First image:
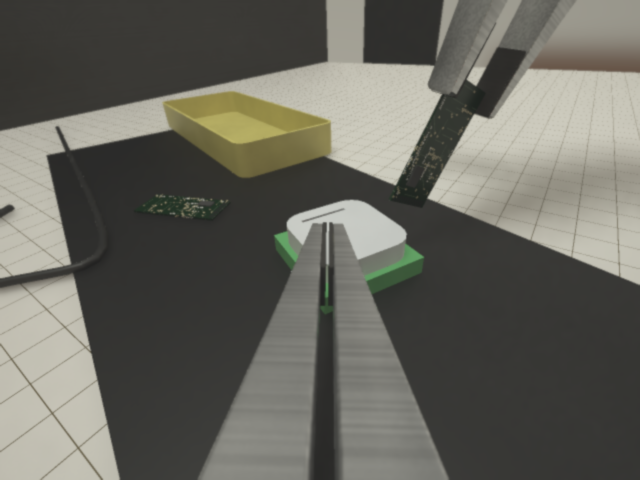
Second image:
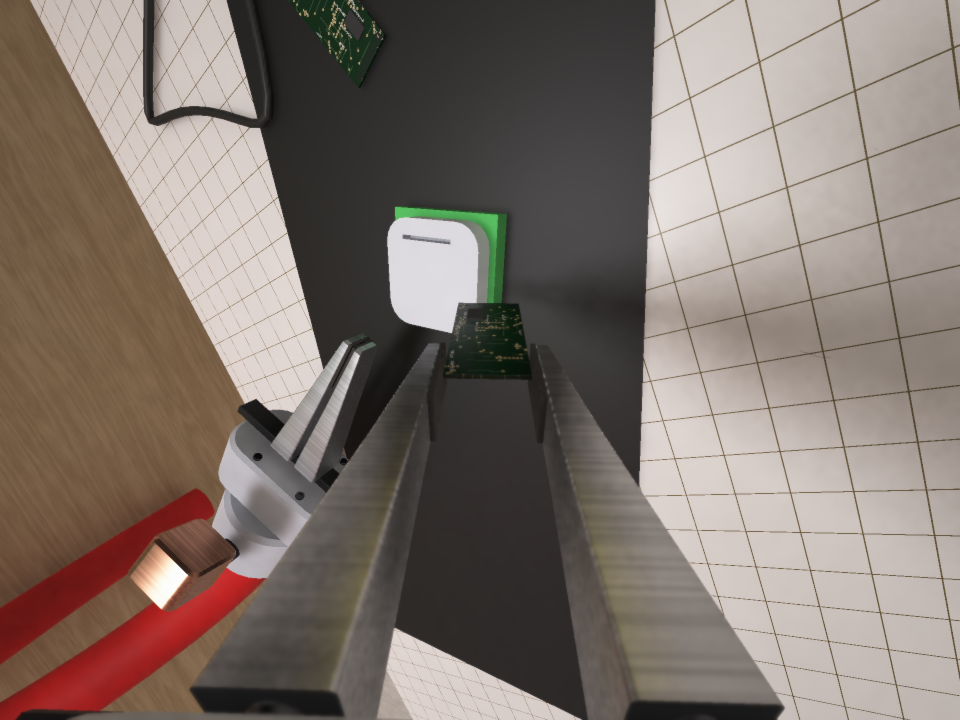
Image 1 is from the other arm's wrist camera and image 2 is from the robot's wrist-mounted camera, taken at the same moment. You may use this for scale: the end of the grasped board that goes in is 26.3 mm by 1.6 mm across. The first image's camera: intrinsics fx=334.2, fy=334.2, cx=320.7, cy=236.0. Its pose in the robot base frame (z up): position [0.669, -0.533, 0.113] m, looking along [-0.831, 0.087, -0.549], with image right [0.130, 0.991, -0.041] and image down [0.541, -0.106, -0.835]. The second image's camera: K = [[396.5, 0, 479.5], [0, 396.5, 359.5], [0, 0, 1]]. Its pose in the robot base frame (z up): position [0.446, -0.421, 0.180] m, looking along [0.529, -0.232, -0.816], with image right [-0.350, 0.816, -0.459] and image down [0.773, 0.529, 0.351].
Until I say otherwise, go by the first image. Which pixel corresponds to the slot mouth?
(323, 215)
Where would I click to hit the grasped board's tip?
(405, 203)
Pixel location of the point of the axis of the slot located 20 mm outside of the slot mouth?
(322, 181)
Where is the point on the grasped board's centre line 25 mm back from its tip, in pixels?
(429, 160)
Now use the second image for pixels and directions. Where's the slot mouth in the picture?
(425, 239)
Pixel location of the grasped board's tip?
(488, 304)
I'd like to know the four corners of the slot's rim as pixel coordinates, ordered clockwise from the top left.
(402, 234), (450, 239), (450, 244), (402, 238)
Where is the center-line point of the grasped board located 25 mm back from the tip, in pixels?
(488, 326)
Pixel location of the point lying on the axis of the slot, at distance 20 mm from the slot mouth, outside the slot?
(398, 244)
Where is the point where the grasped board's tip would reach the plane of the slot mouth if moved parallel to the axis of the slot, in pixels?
(495, 301)
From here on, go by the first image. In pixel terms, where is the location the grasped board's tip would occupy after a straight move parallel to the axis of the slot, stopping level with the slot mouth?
(404, 215)
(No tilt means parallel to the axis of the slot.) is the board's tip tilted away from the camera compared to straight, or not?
no
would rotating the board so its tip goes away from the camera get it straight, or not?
yes
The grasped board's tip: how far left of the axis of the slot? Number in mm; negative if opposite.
-43.9
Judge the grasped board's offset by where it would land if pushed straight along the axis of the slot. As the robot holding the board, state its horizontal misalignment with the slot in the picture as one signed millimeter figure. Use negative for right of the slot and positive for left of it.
-43.9 mm
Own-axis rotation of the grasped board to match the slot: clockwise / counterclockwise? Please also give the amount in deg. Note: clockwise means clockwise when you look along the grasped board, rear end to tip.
1° clockwise
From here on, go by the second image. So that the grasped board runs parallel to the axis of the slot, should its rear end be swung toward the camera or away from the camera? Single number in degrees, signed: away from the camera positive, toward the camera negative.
23
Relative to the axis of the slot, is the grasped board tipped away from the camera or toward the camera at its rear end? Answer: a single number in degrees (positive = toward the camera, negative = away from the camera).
23
